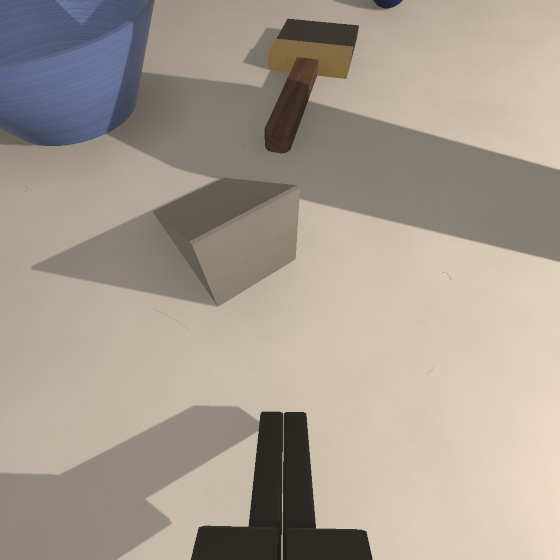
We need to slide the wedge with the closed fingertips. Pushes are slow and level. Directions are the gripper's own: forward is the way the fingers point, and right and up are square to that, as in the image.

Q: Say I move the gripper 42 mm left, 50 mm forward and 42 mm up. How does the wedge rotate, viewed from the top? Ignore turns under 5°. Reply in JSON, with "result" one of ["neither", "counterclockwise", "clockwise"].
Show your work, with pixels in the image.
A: The push goes from [283, 419] to [197, 268].
In the image, it goes mostly up.
The center of mass is at [226, 228]. Projected to the push's height, it's at [228, 234].
The push's line passes left of the center of mass.
Pushing up, left of the center of mass, turns it clockwise.
Answer: {"result": "clockwise"}
